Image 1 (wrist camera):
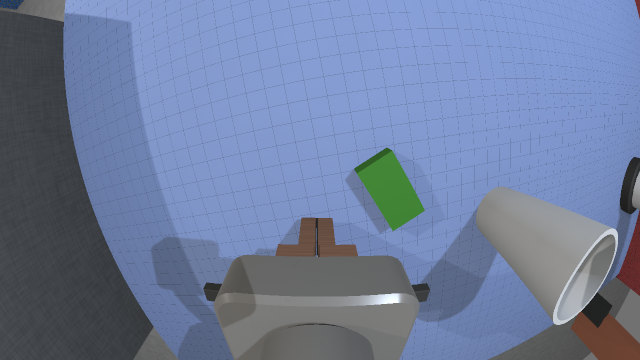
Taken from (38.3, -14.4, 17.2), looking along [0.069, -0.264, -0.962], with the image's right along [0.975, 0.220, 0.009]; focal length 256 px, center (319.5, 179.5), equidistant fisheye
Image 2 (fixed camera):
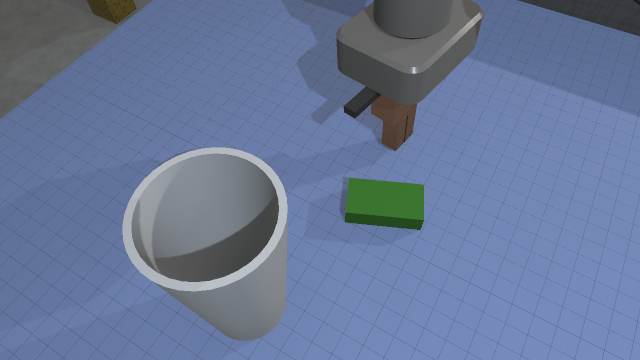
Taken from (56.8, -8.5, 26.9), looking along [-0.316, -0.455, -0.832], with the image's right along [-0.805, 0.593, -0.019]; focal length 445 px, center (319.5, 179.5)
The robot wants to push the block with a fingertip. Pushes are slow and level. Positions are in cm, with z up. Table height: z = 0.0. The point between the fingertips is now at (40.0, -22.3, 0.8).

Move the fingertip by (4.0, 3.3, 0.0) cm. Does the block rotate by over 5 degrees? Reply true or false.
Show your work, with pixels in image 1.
The push goes from (316, 225) to (383, 194).
In image 1, it goes mostly right.
The center of mass is at (390, 189).
The push's line passes through the center of mass.
Pushing right, through the center of mass, slides it with almost no turn.
Answer: false

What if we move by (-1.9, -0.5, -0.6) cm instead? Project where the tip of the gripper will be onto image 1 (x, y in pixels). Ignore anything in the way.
(290, 223)

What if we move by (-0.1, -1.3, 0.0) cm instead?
(311, 240)

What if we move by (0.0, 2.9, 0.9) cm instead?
(326, 191)

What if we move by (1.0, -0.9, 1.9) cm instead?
(328, 253)

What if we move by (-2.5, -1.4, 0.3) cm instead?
(278, 236)
